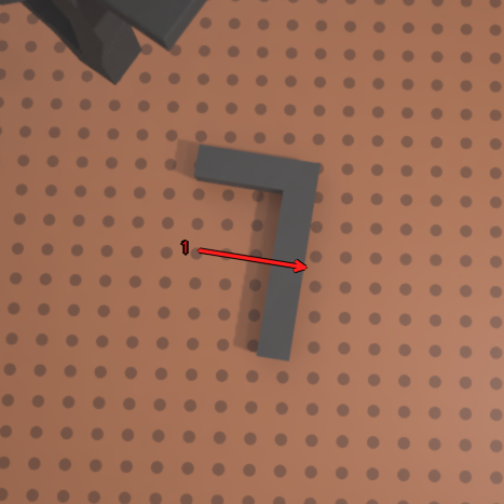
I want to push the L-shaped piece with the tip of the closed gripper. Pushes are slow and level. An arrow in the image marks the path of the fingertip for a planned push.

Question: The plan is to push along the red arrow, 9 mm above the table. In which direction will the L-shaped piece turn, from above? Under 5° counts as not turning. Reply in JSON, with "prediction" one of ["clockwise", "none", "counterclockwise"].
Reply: {"prediction": "counterclockwise"}
